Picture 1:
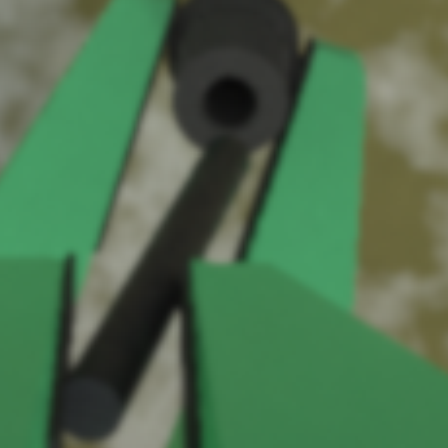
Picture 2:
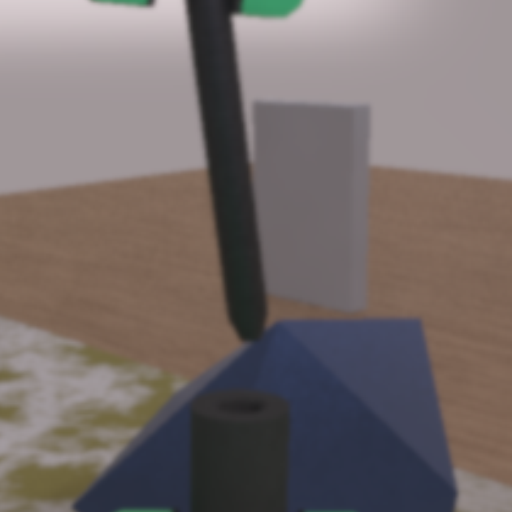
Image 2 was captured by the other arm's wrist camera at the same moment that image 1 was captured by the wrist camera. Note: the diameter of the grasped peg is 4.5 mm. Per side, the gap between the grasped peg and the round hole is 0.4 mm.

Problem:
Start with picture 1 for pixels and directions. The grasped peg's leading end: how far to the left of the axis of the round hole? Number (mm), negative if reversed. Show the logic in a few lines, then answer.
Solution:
Tip at (232, 149), round hole at (229, 103)
Gap along the axis ≈ 8.1 mm
Pushed straight in, it lands at (234, 122)
Its miss has a component of 6.2 px to the right
Scale that way ≈ 10.4 px/mm
Offset = 6.2 / 10.4 = 0.6 mm
Answer: -0.6
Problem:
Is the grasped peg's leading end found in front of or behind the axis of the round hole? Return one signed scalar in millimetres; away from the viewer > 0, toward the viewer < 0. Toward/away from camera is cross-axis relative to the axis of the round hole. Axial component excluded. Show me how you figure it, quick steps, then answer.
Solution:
Picture 1: tip at (232, 149), round hole at (229, 103)
Picture 2: tip at (250, 338), round hole at (240, 404)
Let g be the gap along the axis, d the offset away from picture 1's camera, and s the offset to the right in picture 1
s ≈ 0.6 mm
In picture 1 it looks 4.3 mm out along the axis: 0.3 g + 0.96 d - 0.01 s = 4.3
In picture 2 it looks 7.1 mm out along the axis: 0.95 g - 0.31 d + 0.07 s = 7.1
Solving: g = 8.1 mm, d = 2.0 mm
Answer: +2.0
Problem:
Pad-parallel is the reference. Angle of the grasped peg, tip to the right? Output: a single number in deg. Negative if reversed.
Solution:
+13
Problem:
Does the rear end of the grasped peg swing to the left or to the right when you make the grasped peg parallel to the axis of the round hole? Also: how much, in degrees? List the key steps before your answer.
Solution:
Tip at (232, 149)
50 mm back along its center line: (102, 385)
If it were straight, that would be at (214, 393)
The difference has a component of 112.4 px to the left
At about 15.3 px/mm, that's 112.4 / 15.3 = 7.3 mm
Its rear end leans asin(7.3 / 50) = 8° that way, so its tip points to the right
Answer: 8° right
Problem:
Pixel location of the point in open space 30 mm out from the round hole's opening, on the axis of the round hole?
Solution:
(220, 212)
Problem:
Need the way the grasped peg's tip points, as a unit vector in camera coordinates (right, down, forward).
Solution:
[0.23, -0.23, 0.95]
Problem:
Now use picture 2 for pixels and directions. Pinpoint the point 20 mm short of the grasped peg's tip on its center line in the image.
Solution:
(227, 152)
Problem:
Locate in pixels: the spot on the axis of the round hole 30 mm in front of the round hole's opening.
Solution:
(245, 129)
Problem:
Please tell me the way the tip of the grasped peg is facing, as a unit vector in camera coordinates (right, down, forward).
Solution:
[0.13, 0.93, 0.34]
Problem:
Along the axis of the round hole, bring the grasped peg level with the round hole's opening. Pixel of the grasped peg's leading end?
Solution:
(249, 410)
